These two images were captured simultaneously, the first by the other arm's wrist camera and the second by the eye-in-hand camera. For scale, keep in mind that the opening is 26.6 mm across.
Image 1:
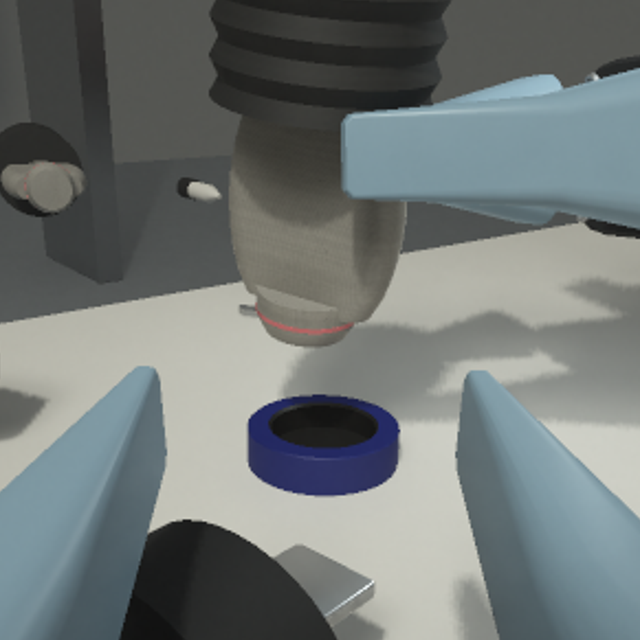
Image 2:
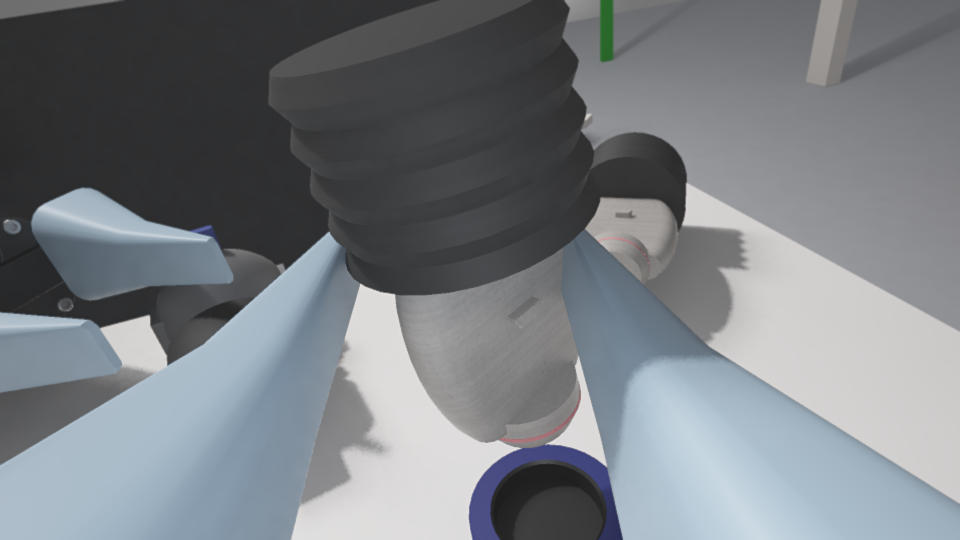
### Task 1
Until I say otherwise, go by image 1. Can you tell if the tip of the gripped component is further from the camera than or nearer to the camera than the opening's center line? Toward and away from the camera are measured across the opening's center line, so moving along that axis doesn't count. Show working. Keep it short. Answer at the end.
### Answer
Image 1: bottom at (305, 327), opening at (323, 423)
Image 2: bottom at (530, 412), opening at (547, 507)
Let g be the gap along the axis, d the offset away from image 1's camera, and s the offset to the right in image 1
s ≈ -4.9 mm
In image 1 it looks 22.7 mm out along the axis: 0.91 g + 0.42 d + 0.01 s = 22.7
In image 2 it looks -1.8 mm across the axis (right is positive): 0.95 d - 0.32 s = -1.8
Solving: g = 26.6 mm, d = -3.5 mm
Final answer: Nearer

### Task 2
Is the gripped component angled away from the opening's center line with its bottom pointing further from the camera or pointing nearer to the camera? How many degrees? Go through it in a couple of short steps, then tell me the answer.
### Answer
If it were straight, the gripped component would be seen about 71° from end-on
It's seen about 64° from end-on
Its tail end leans 71 - 64 = 7° nearer to the camera, so its bottom points further from the camera
Final answer: Further, 7°

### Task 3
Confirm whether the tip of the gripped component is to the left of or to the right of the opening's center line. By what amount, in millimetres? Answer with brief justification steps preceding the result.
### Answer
Bottom at (305, 327), opening at (323, 423)
Gap along the axis ≈ 26.7 mm
Pushed straight in, it lands at (304, 429)
Its miss has a component of 19.3 px to the left
Scale that way ≈ 3.97 px/mm
Offset = 19.3 / 3.97 = 4.9 mm
Final answer: Left, 4.9 mm

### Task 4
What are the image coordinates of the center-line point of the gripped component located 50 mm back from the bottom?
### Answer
(323, 108)

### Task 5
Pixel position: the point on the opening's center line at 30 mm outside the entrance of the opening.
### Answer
(326, 310)

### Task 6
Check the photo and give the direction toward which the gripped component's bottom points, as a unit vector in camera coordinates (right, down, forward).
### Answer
[-0.09, 0.83, 0.55]

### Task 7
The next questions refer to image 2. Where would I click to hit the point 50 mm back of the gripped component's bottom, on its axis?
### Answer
(471, 222)

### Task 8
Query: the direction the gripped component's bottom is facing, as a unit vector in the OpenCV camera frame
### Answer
[0.26, 0.81, 0.52]

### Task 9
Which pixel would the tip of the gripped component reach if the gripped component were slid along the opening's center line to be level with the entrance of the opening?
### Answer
(538, 487)
